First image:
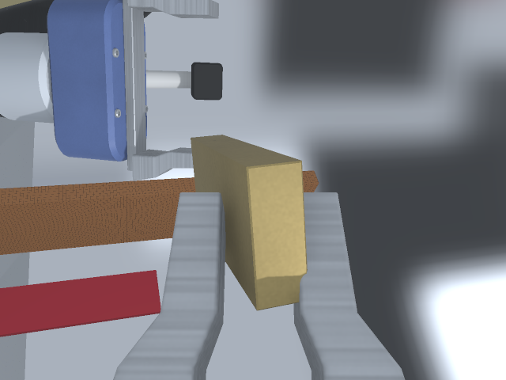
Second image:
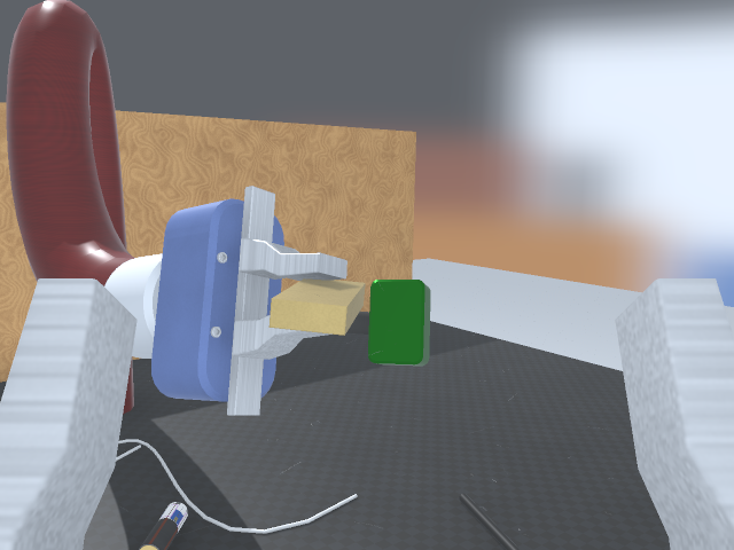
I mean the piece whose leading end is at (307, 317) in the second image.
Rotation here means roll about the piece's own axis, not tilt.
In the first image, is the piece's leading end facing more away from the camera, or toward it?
Away
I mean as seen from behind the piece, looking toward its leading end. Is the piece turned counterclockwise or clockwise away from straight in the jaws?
Counterclockwise
